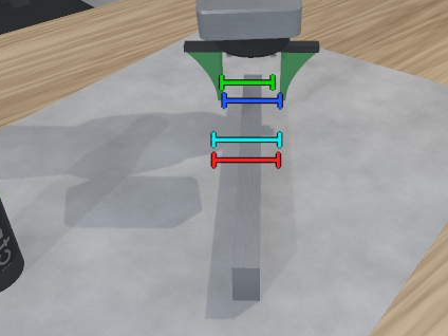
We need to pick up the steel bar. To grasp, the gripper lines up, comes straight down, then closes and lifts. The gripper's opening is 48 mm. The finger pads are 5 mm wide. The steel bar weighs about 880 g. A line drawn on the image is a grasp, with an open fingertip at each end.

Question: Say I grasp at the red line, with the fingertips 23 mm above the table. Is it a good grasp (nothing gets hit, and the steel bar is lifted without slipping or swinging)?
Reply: Yes.
